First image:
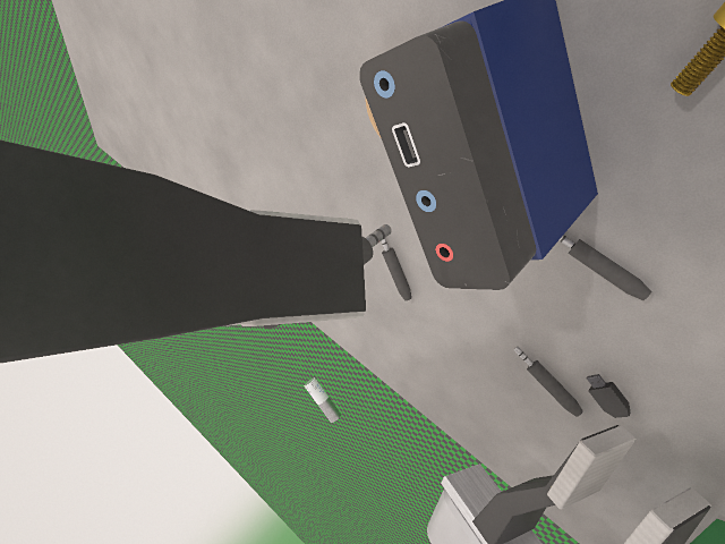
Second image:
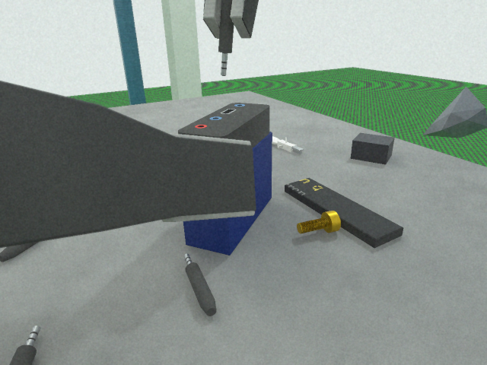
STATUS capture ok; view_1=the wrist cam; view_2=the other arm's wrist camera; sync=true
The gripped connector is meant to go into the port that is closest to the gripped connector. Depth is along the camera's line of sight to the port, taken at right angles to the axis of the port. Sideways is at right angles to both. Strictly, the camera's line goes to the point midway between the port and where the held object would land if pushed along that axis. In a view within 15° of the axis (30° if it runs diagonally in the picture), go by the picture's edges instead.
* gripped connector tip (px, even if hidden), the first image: x=387, y=228
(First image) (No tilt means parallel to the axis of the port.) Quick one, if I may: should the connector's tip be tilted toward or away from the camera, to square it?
Toward
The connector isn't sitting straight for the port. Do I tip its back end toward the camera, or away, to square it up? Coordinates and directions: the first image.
Away
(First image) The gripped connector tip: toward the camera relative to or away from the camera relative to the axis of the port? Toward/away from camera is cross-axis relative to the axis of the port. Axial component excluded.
toward
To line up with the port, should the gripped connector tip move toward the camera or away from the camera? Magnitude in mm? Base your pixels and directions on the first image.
away, 6.4 mm
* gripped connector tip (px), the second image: x=223, y=75
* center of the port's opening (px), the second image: x=215, y=118
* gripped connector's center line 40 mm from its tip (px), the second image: x=228, y=5
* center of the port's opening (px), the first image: x=426, y=201
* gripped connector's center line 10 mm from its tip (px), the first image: x=368, y=242
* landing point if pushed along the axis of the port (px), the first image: x=436, y=191
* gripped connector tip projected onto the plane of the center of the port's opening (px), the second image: x=225, y=118
